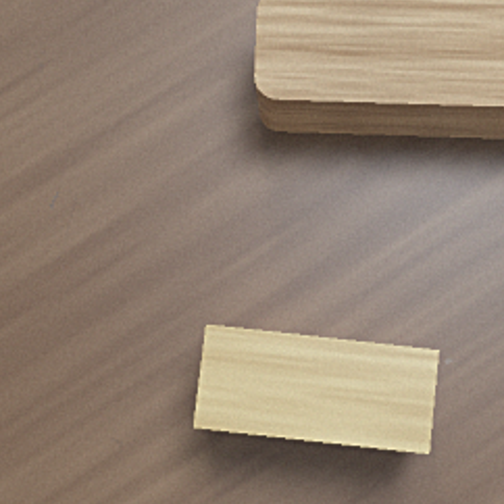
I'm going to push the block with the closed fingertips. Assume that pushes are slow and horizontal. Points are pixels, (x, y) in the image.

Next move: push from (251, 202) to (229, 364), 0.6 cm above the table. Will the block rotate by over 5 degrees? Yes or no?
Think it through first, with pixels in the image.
In the image, it goes mostly down.
The center of mass is at (315, 390).
The push's line passes left of the center of mass.
Pushing down, left of the center of mass, turns it counterclockwise.
Answer: Yes
